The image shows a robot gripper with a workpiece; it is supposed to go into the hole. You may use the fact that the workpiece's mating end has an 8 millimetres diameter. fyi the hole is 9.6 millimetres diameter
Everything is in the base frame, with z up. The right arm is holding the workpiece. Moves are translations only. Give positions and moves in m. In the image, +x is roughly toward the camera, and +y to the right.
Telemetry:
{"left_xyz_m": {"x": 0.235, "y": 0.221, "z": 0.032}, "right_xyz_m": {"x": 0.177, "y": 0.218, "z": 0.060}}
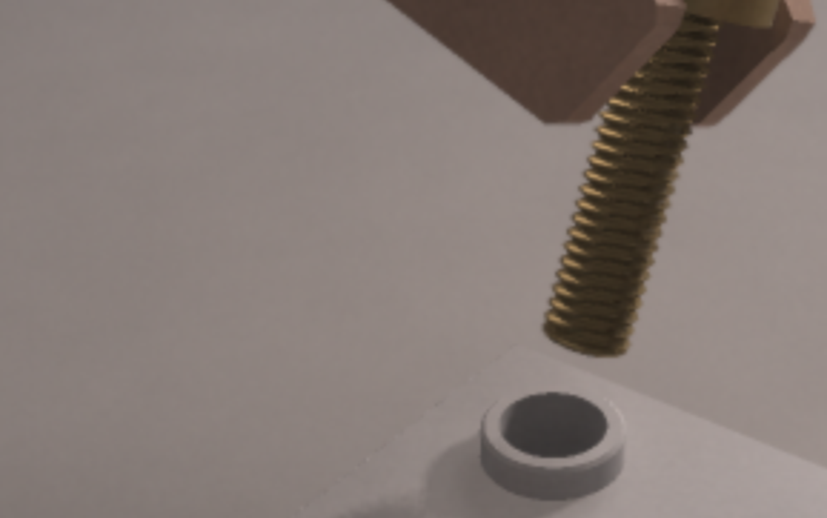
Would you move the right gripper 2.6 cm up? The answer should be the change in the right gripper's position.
{"x": 0.000, "y": 0.000, "z": 0.026}
